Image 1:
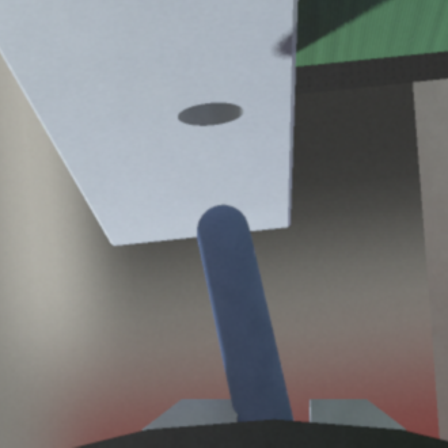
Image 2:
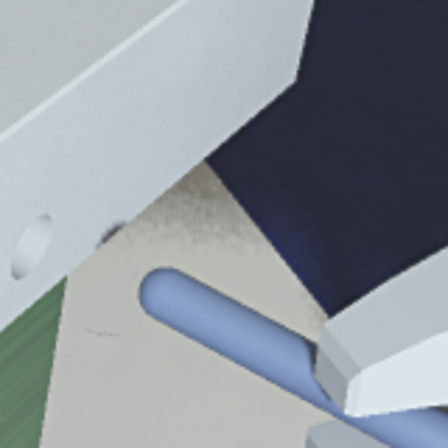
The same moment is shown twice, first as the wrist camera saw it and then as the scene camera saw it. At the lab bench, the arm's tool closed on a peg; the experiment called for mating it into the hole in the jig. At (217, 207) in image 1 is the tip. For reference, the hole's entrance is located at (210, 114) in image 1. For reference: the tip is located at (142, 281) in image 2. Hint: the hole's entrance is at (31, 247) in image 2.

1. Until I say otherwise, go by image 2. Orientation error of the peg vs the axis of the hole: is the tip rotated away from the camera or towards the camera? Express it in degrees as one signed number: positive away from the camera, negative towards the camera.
-9
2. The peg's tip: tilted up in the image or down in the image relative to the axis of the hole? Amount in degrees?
up, 1°
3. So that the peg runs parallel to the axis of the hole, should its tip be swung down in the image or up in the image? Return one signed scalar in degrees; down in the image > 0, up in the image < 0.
1
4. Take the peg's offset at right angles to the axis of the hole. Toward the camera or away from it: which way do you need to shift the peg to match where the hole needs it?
Toward
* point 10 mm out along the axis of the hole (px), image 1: (218, 202)
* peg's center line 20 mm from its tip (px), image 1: (259, 399)
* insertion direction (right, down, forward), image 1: [-0.11, -0.92, 0.38]
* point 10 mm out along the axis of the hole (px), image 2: (115, 290)
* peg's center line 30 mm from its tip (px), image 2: (421, 431)
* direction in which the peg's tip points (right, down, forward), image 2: [-0.81, -0.46, 0.36]
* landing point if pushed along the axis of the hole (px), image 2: (47, 233)
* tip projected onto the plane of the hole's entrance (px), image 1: (208, 105)
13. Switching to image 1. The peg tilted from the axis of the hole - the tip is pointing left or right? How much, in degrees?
left, 7°
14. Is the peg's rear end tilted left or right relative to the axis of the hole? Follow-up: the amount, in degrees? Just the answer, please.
right, 7°
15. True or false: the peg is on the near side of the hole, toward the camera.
True
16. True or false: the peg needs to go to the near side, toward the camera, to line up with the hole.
False
